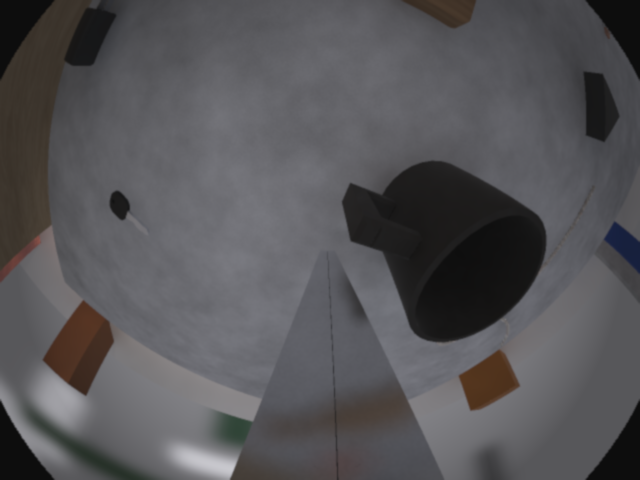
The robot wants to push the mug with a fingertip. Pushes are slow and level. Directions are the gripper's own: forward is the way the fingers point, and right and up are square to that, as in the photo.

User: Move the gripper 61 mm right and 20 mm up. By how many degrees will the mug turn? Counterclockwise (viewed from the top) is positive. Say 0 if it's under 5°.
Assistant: -28
